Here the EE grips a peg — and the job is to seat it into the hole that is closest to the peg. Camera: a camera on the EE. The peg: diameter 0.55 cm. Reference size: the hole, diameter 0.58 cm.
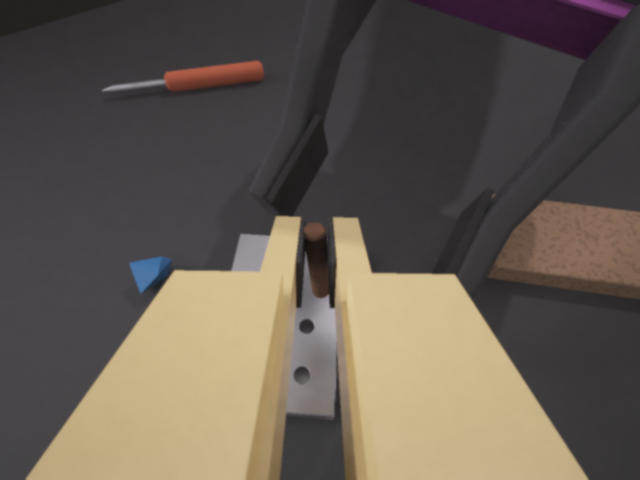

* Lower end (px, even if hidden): (321, 290)
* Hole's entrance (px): (306, 325)
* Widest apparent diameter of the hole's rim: 16 px
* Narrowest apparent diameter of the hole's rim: 15 px
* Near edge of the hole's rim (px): (306, 333)
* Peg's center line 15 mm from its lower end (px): (318, 263)
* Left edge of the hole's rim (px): (298, 326)
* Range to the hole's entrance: 12.6 cm
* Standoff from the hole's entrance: 30 mm
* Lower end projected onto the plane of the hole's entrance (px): (320, 324)
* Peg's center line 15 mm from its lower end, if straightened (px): (321, 266)
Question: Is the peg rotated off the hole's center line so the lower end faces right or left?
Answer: Right
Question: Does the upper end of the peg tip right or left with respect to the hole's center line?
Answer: Left
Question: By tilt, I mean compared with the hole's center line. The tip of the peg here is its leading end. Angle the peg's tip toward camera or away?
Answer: away
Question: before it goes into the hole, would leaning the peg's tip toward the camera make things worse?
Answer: yes
